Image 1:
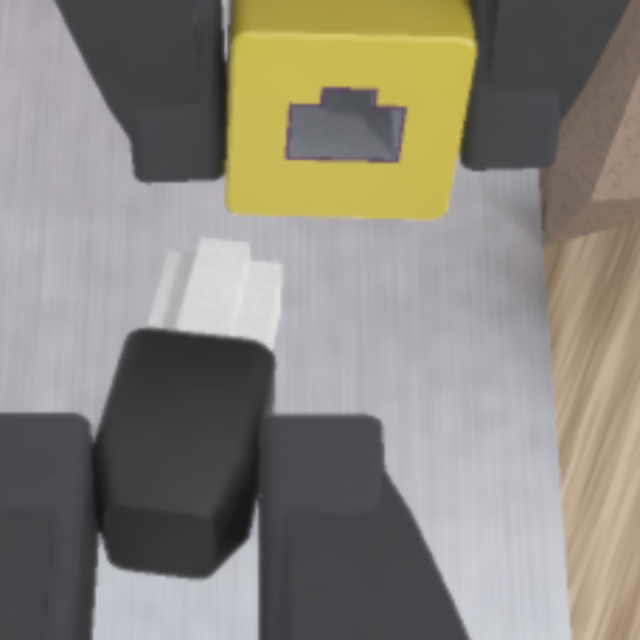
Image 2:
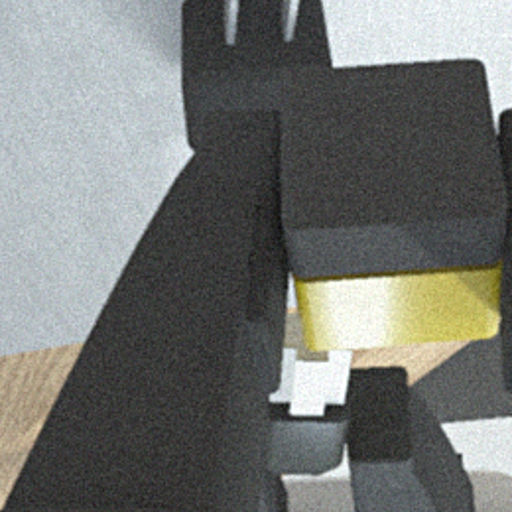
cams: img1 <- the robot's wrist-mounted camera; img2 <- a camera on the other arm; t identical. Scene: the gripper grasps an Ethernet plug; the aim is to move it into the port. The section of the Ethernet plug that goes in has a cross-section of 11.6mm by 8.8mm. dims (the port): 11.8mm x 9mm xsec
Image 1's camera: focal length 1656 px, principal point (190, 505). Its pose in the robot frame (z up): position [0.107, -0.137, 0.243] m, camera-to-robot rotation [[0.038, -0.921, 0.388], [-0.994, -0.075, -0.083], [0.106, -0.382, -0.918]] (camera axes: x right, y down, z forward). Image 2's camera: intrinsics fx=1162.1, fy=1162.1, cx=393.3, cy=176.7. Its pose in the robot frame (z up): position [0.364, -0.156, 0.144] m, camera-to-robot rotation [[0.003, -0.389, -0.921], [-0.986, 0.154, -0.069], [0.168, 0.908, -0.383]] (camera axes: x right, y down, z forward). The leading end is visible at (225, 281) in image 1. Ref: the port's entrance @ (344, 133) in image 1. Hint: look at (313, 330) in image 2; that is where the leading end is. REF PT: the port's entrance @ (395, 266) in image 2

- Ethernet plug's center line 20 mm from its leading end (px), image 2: (304, 402)
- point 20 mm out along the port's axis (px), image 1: (352, 259)
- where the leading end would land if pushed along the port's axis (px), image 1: (226, 154)
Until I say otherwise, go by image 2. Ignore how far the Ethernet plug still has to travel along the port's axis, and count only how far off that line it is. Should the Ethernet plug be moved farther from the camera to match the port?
No
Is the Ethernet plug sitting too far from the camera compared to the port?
Yes
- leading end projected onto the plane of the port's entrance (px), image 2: (300, 253)
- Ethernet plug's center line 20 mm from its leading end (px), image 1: (191, 415)
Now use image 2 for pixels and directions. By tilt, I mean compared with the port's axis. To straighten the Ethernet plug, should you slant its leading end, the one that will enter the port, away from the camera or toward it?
toward
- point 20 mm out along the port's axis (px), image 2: (398, 343)
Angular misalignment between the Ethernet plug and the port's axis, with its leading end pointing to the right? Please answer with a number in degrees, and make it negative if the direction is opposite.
+9
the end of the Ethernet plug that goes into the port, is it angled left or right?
right
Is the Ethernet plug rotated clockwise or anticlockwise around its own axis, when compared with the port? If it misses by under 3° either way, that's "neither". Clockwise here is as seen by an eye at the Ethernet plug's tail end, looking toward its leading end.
neither
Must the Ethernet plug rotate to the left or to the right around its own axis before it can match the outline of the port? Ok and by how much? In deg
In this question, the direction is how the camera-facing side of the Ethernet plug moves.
2° right
